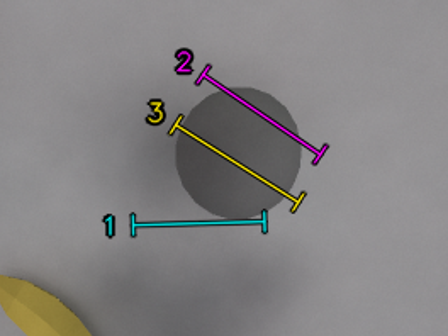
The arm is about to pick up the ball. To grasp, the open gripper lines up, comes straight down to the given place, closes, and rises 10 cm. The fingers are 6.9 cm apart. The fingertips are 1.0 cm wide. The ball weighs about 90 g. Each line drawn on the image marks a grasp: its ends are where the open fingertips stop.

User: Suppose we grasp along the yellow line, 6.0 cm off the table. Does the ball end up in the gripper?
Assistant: No
